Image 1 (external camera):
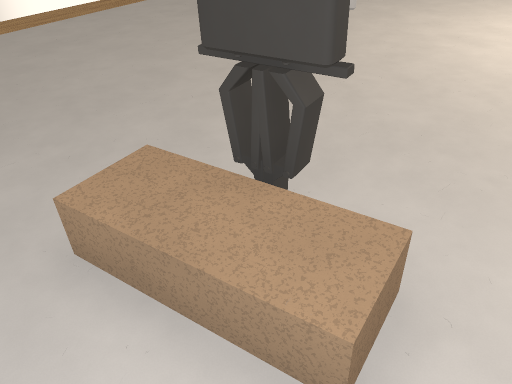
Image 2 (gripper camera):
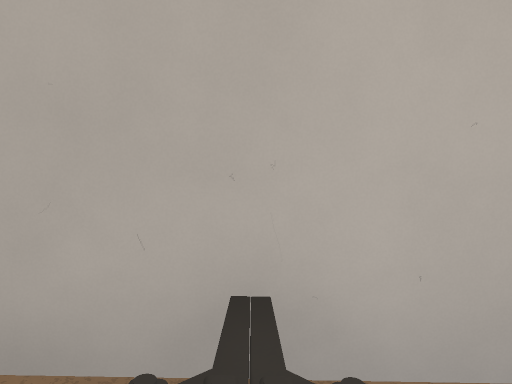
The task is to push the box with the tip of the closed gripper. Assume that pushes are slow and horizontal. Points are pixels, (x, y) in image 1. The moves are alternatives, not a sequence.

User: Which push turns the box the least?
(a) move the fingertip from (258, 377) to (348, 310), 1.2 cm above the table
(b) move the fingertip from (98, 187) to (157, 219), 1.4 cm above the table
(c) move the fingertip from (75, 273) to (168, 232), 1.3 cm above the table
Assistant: (b)

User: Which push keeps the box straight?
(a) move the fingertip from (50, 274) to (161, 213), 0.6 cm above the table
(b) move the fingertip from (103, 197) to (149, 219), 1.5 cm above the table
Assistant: (b)

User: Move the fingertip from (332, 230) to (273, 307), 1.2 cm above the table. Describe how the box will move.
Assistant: It slides, and turns clockwise by about 30° (seen from above).

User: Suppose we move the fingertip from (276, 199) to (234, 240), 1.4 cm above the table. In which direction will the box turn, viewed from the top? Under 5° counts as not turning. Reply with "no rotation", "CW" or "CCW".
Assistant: no rotation

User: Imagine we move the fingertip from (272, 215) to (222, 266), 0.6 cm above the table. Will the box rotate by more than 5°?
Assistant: No.

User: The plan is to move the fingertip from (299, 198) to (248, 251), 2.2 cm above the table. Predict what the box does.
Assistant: It slides, and turns clockwise by about 10° (seen from above).
